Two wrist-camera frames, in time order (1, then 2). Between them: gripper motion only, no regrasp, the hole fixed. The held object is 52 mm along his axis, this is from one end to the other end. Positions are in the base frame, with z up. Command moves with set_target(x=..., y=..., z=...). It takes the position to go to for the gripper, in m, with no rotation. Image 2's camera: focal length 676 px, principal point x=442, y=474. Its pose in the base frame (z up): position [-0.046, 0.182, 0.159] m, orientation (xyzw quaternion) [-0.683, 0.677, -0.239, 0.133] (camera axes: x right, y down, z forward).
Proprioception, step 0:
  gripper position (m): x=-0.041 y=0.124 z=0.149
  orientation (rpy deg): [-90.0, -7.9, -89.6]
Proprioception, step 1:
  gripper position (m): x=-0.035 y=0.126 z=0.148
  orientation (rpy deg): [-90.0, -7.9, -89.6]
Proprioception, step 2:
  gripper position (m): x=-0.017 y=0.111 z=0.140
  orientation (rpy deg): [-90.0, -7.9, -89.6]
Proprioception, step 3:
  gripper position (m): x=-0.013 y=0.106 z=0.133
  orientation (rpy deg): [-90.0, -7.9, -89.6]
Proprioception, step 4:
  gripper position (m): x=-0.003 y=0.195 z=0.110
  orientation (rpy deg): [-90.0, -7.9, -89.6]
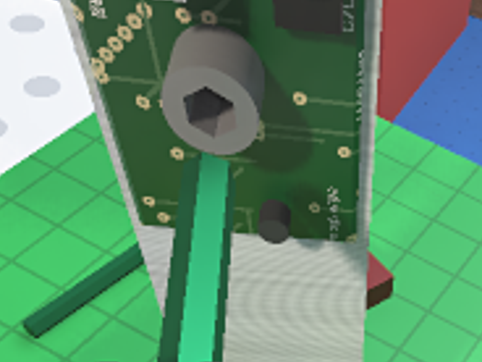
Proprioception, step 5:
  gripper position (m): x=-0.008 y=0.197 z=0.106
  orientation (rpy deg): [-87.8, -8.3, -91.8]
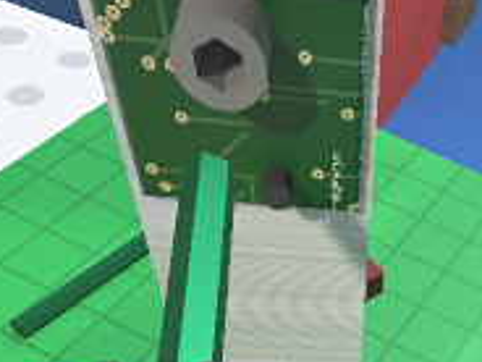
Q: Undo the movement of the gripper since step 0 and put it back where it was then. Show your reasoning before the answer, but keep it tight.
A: Now at x=-0.008 y=0.197 z=0.106
Move by x=-0.033 y=-0.073 z=0.043
x: -0.008 - 0.033 = -0.041
y: 0.197 - 0.073 = 0.124
z: 0.106 + 0.043 = 0.149
So: set_target(x=-0.041, y=0.124, z=0.149)
